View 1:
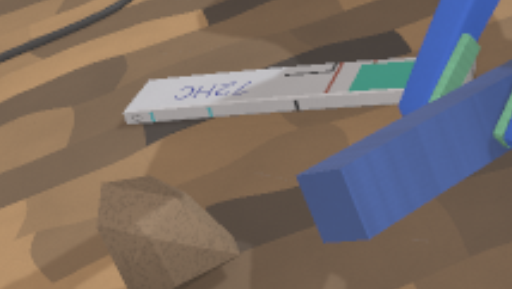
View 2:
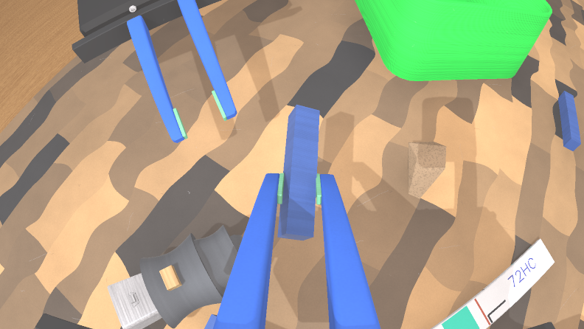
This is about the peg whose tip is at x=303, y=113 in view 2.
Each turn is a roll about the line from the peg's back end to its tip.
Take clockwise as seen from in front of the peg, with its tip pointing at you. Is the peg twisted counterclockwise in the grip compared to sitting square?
Yes
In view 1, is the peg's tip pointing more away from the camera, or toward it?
Toward
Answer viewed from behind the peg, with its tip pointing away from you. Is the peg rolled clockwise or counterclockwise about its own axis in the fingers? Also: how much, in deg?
Clockwise, 20.3°
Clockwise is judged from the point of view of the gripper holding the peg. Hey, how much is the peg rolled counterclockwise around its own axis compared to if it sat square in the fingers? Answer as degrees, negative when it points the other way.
-20.3
